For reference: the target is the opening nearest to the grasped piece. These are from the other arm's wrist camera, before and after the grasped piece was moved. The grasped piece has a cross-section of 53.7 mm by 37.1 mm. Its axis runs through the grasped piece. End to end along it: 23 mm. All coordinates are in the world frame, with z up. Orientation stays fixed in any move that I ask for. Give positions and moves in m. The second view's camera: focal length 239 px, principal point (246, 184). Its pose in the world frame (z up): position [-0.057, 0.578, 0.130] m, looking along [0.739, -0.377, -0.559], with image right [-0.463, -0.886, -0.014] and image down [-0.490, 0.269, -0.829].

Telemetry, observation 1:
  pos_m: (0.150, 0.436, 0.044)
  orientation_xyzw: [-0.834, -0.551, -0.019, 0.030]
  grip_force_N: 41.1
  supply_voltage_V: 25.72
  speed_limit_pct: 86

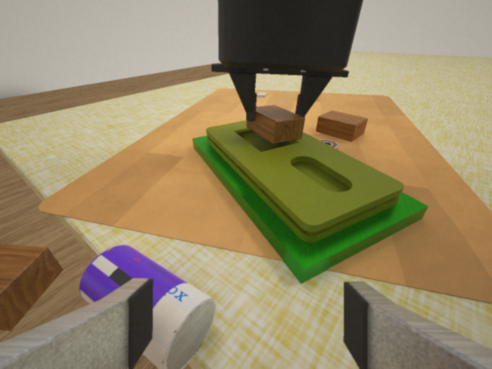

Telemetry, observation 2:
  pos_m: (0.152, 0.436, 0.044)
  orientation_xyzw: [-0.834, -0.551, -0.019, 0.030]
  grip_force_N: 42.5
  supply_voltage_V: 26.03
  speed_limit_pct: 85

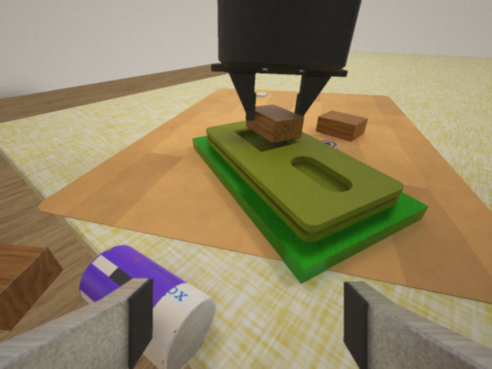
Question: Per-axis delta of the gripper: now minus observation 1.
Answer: (0.002, 0.000, 0.000)

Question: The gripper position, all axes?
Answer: (0.152, 0.436, 0.044)
